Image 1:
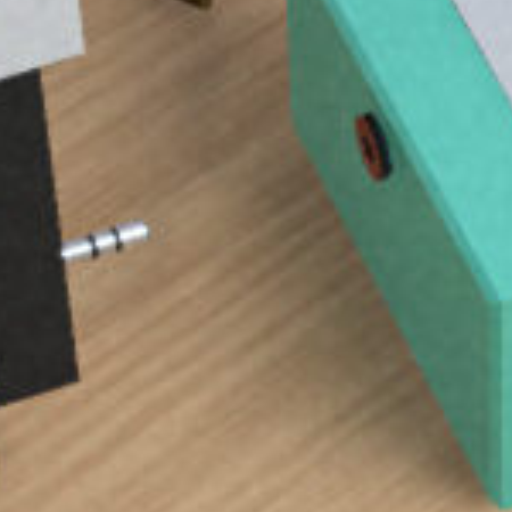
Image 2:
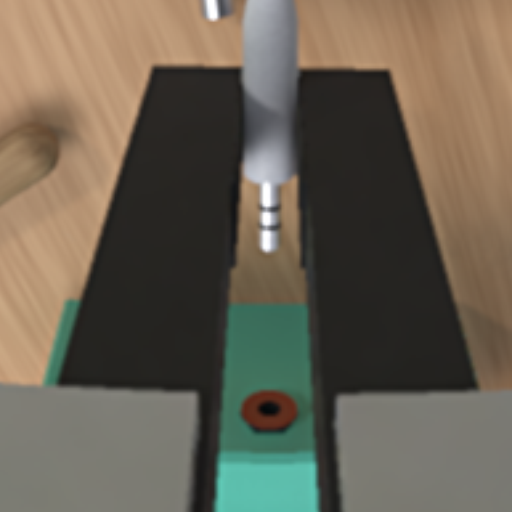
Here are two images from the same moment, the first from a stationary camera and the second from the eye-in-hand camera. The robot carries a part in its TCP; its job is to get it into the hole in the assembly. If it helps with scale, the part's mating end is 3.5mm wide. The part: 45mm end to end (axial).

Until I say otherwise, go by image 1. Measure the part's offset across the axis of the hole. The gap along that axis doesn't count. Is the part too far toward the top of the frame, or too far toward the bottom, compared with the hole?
Too far toward the bottom
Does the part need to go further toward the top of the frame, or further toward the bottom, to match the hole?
Further toward the top
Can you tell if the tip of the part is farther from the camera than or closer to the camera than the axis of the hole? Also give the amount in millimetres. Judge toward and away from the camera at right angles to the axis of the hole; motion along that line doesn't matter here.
1.9 mm farther
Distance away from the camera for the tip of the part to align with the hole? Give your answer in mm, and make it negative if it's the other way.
-1.9
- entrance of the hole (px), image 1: [368, 148]
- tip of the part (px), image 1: [146, 229]
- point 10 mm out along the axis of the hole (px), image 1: [302, 168]
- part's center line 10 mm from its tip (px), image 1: [79, 250]
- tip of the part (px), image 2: [269, 246]
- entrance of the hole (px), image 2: [269, 408]
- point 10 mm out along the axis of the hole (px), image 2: [269, 367]
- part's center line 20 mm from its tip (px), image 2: [270, 136]
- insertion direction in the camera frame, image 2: [-0.04, 0.92, 0.38]
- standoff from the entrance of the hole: 33.5 mm
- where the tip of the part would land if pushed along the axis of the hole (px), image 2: [268, 398]
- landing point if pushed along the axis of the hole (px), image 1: [369, 162]
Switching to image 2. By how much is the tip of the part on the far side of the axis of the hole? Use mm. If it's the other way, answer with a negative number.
2.7
